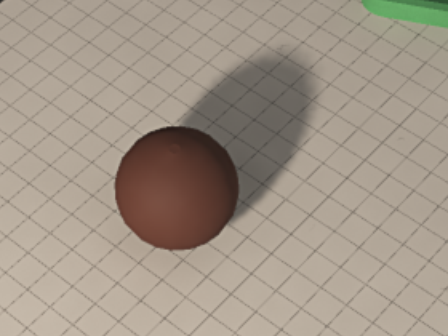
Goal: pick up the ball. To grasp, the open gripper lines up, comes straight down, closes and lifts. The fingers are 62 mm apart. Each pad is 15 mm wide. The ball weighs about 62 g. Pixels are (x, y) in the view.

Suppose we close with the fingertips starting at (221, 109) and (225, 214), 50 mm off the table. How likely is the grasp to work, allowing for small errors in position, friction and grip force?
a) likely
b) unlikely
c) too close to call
b
